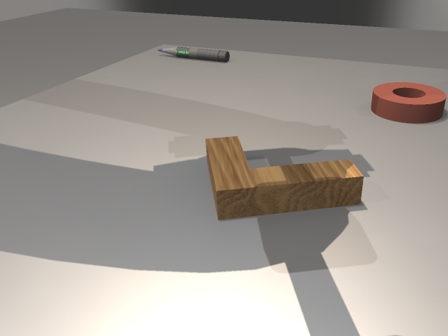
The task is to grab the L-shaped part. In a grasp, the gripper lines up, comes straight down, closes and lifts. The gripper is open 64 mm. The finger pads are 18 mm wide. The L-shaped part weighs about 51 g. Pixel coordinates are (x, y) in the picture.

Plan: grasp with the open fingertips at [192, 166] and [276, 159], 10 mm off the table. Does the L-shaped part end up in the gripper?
Yes.
